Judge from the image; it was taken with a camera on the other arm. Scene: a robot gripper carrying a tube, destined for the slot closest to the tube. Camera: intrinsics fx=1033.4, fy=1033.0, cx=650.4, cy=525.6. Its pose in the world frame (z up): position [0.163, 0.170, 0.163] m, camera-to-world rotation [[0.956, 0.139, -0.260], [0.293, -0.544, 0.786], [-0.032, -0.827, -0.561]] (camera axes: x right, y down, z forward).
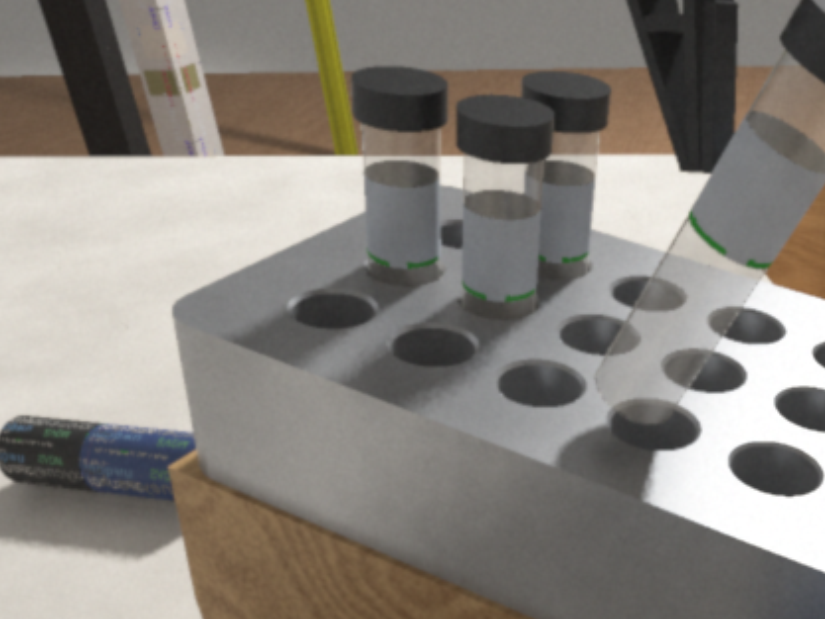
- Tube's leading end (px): (630, 397)
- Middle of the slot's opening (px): (654, 423)
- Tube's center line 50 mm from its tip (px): (788, 145)
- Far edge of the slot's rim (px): (656, 401)
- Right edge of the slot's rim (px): (697, 429)
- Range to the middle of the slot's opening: 18.4 cm
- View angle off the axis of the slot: 57.7 degrees
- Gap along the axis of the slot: 0.52 cm
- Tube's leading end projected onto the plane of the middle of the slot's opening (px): (627, 422)

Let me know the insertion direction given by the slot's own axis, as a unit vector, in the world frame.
[-0.17, 0.02, -0.99]

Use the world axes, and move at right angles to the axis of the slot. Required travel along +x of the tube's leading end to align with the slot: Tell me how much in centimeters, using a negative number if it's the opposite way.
0.43

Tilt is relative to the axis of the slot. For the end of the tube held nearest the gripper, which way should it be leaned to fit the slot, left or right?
left

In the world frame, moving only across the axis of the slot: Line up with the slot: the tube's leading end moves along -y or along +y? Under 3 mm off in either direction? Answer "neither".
neither

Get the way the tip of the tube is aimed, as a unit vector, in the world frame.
[-0.51, -0.02, -0.86]

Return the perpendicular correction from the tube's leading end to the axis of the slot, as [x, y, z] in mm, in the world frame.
[4.3, 1.8, -0.7]

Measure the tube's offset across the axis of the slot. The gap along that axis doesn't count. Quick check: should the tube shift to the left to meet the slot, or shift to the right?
It should shift to the right.

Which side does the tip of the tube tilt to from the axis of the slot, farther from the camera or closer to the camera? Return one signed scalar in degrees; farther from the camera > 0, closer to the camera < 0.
2.6

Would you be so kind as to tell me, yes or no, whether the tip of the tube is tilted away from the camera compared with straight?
Yes
